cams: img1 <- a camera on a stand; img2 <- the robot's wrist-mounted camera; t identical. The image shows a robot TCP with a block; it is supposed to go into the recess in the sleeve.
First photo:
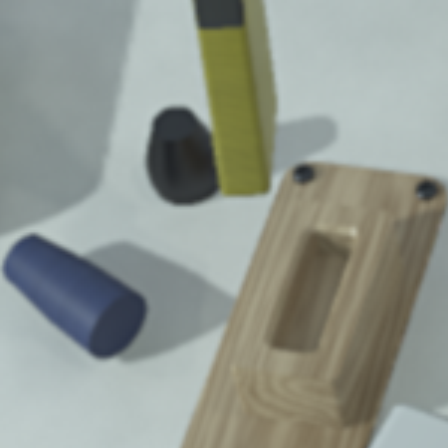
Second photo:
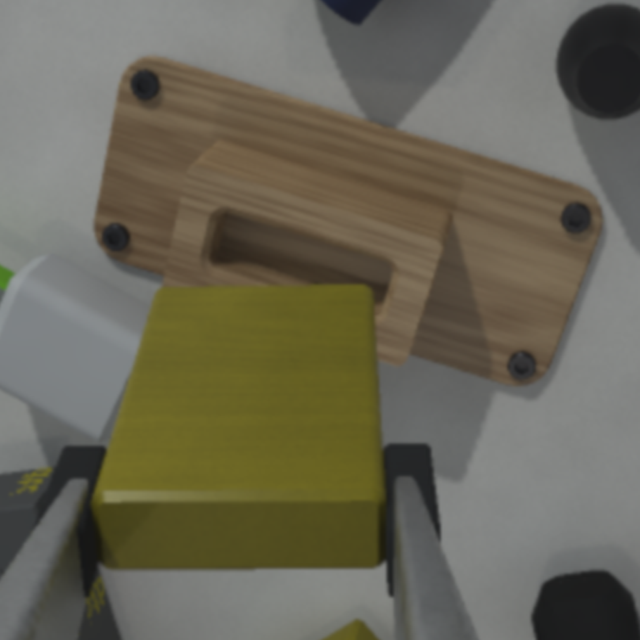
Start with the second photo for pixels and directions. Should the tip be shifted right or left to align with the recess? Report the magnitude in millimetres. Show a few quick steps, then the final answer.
Tip at (264, 315), recess at (298, 267)
Gap along the axis ≈ 46.4 mm
Pushed straight in, it lands at (319, 230)
Its miss has a component of 20.6 px right
Scale that way ≈ 5.28 px/mm
Offset = 20.6 / 5.28 = 3.9 mm
So: left, 3.9 mm
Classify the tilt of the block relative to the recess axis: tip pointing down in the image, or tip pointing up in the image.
up
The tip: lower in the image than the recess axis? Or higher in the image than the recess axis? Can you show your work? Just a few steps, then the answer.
Tip at (264, 315), recess at (298, 267)
Gap along the axis ≈ 46.4 mm
Pushed straight in, it lands at (319, 230)
Its miss has a component of 37.8 px up in the image
Scale that way ≈ 5.21 px/mm
Offset = 37.8 / 5.21 = 7.3 mm
So: higher
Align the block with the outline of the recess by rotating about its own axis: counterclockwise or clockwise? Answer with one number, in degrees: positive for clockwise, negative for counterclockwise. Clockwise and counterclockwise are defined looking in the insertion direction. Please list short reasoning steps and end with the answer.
Across its tip, its midline runs from (162, 316) to (367, 314)
Matched to the recess, that would run from (164, 291) to (363, 340)
So it's rolled about 15° counterclockwise
So: 15
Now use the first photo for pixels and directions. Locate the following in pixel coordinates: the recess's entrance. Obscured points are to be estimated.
(312, 287)
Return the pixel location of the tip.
(250, 149)
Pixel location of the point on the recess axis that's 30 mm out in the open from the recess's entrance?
(293, 206)
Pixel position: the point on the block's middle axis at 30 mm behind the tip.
(235, 42)
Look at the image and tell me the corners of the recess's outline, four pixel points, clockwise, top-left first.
(310, 225), (356, 232), (315, 350), (267, 343)
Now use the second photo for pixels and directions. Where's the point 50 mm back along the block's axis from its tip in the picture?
(246, 467)
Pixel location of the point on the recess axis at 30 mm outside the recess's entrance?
(263, 322)
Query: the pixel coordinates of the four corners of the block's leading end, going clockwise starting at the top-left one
(160, 290), (367, 287), (367, 341), (164, 343)
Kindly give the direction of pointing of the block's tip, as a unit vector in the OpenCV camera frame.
[0.03, -0.50, 0.86]
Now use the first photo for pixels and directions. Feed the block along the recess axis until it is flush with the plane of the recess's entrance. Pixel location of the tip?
(282, 275)
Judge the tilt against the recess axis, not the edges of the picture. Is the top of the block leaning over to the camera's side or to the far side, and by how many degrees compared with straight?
To the far side, 9 degrees.
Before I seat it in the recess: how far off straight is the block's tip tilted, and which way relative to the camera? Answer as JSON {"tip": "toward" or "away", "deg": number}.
{"tip": "toward", "deg": 9}
